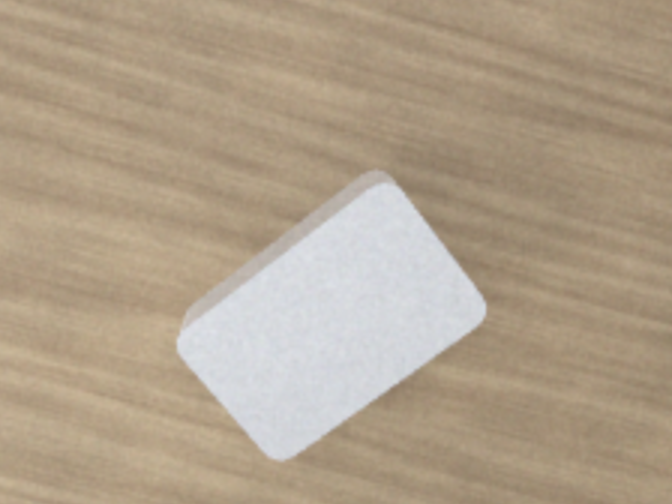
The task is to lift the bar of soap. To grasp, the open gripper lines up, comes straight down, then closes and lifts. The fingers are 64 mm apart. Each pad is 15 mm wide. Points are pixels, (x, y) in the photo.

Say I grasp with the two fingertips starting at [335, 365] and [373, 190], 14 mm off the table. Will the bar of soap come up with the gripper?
No
